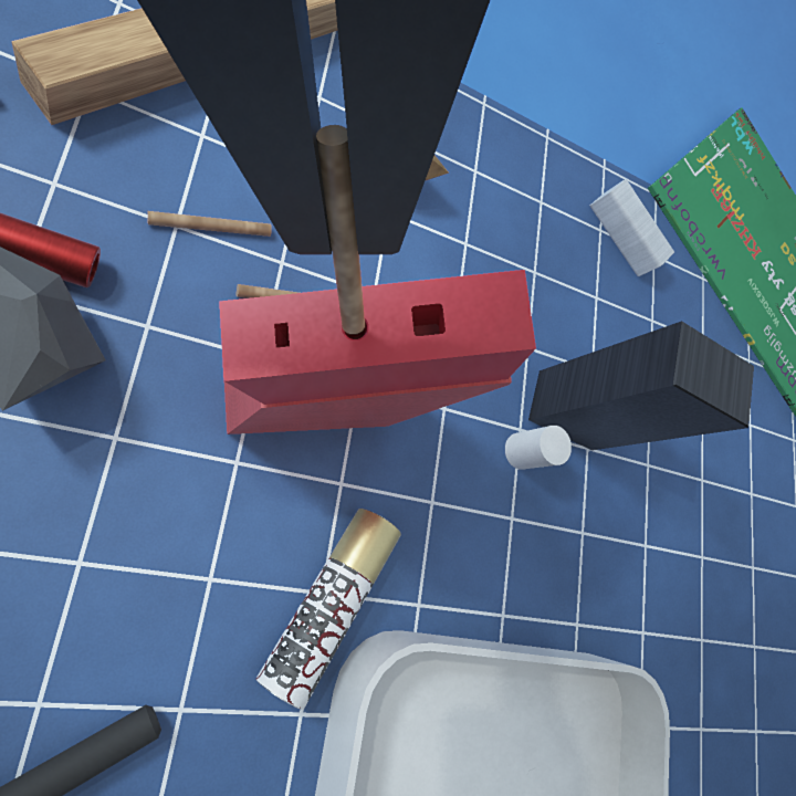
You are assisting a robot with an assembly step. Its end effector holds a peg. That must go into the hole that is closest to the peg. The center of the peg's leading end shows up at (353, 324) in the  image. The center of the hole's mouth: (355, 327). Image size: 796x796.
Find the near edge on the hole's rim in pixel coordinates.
(358, 338)
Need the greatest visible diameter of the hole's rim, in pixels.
24 px
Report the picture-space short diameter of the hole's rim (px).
23 px
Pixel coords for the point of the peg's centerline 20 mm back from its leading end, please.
(345, 254)
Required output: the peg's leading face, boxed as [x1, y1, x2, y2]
[342, 315, 364, 334]
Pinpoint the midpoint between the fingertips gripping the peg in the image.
(345, 245)
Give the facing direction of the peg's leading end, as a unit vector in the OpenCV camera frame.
[0.00, 0.51, 0.86]
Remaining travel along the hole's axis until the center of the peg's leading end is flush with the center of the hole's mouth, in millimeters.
4 mm
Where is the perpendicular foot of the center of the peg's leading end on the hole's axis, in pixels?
(353, 321)
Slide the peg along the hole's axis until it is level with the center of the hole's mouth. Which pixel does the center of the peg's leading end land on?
(355, 330)
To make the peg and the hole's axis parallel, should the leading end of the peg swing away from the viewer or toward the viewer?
away
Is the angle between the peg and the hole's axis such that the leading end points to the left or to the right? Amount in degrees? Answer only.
left, 7 degrees
